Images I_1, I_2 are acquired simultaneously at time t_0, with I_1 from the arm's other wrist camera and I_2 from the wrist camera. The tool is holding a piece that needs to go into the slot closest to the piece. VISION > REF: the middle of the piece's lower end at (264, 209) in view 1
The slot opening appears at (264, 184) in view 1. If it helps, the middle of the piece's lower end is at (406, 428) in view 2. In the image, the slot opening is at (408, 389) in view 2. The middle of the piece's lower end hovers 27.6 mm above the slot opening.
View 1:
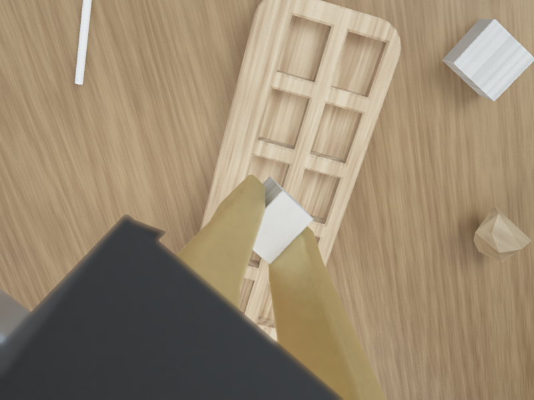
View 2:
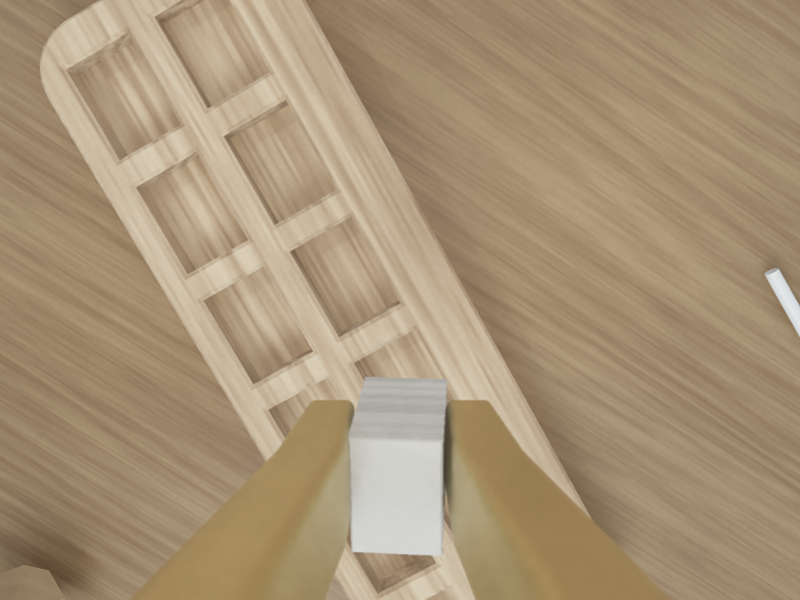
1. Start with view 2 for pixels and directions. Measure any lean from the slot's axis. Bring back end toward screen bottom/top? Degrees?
Toward screen top, 11.3°
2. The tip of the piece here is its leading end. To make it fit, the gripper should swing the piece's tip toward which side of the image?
Left
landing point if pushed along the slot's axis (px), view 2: (407, 389)
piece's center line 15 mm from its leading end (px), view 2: (399, 475)
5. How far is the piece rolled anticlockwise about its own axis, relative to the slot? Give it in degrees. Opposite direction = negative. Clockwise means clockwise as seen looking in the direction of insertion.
-29.2
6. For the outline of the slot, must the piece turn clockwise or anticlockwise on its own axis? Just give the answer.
anticlockwise
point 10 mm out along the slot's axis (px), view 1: (264, 192)
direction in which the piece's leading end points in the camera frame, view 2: [0.08, -0.32, 0.94]
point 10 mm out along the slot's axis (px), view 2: (407, 401)
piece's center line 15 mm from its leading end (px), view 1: (272, 222)
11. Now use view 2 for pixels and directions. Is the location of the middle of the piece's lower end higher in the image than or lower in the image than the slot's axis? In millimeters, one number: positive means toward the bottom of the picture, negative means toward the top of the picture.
+0.1
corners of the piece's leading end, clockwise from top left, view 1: (269, 175), (297, 201), (258, 242), (230, 217)
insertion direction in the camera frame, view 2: [0.02, -0.13, 0.99]
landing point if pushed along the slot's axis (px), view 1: (265, 184)
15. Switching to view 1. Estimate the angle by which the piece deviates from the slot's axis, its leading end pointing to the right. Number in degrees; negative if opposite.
-10.5
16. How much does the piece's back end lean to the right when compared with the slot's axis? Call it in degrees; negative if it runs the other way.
+10.5
